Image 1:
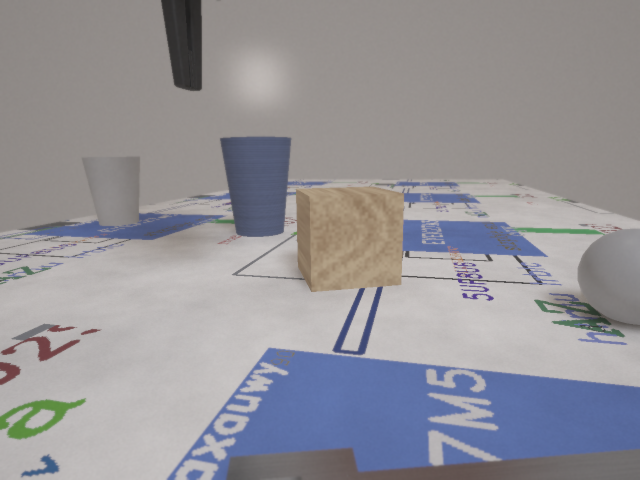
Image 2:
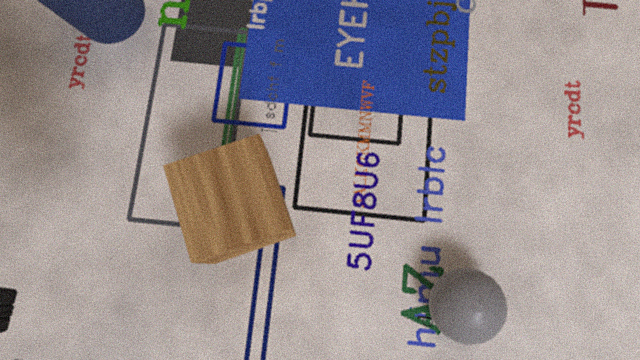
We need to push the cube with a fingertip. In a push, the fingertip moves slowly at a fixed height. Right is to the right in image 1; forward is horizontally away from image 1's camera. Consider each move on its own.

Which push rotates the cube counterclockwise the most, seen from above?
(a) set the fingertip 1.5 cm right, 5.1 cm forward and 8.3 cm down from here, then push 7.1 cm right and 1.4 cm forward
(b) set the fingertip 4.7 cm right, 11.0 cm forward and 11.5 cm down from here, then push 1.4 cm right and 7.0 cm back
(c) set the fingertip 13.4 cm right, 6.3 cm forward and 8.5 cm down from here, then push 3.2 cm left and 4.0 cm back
(b)

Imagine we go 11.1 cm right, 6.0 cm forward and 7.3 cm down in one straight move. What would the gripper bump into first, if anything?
The cube

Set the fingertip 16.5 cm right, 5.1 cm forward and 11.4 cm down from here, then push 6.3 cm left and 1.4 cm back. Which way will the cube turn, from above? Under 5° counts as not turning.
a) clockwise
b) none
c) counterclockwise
a

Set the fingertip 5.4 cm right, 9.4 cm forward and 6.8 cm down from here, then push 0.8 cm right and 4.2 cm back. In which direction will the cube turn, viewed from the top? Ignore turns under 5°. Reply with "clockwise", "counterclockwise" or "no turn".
counterclockwise

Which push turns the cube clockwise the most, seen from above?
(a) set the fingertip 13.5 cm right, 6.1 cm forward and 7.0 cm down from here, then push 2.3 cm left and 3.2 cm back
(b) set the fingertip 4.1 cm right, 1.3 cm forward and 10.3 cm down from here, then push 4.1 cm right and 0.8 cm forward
(a)

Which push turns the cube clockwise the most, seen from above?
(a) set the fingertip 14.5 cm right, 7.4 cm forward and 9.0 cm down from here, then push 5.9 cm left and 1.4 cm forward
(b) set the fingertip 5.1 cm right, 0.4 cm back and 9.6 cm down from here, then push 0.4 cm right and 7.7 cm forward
(b)
